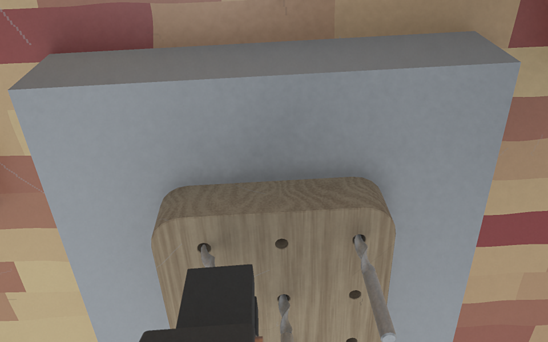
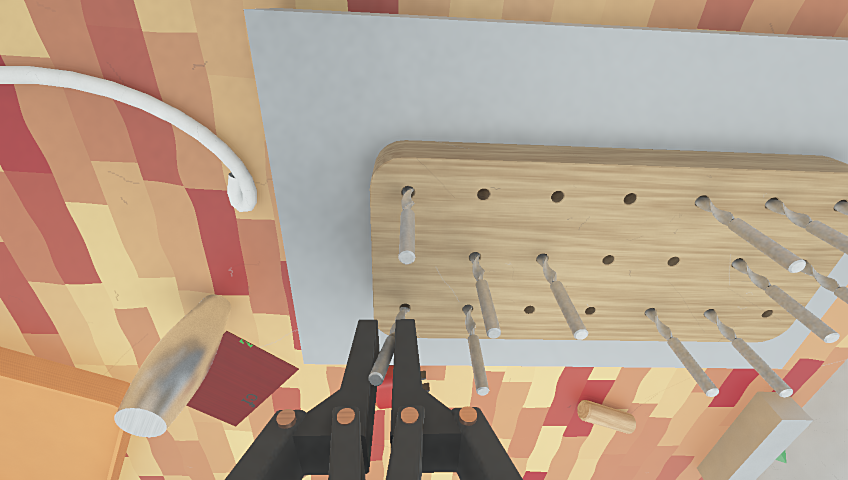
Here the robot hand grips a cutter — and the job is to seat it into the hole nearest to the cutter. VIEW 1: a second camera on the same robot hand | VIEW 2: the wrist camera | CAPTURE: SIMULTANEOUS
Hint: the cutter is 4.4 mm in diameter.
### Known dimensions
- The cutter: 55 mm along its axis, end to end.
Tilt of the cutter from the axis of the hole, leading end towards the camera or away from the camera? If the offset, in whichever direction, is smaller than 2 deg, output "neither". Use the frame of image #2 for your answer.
away

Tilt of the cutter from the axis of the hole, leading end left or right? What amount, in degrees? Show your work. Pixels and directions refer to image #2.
Leading end at (405, 309)
50 mm back along its center line: (379, 370)
If it were straight, that would be at (402, 416)
The difference has a component of 23.6 px left
At about 3.27 px/mm, that's 23.6 / 3.27 = 7.2 mm
Its back end leans asin(7.2 / 50) = 8° that way, so its leading end points right
Answer: right, 8 deg

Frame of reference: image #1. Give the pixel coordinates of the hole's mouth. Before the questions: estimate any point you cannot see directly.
(204, 248)

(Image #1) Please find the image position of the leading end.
(203, 249)

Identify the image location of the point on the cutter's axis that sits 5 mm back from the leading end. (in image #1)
(207, 257)

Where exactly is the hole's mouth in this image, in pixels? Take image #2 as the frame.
(405, 308)

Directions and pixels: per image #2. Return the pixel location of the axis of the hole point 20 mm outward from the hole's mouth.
(404, 343)

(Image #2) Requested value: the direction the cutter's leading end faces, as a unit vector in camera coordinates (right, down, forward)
[0.10, -0.19, 0.98]

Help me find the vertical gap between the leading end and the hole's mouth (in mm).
0.7 mm

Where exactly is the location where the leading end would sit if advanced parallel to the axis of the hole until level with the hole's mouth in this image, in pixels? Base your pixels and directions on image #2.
(405, 308)

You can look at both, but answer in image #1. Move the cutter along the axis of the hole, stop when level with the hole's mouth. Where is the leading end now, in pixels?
(203, 248)
